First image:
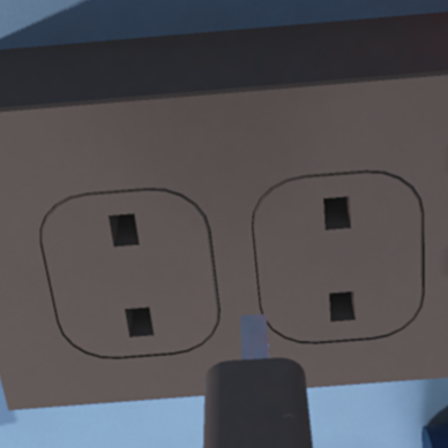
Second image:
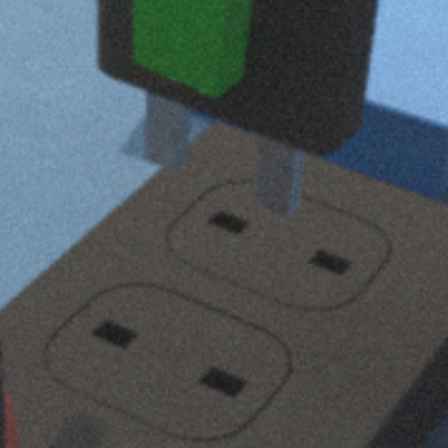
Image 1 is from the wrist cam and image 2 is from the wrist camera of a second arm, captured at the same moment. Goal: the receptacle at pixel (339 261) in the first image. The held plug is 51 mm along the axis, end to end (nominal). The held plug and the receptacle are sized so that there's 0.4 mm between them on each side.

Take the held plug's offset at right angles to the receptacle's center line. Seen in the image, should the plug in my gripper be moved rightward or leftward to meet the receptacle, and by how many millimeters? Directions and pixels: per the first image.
Rightward, 16.5 mm
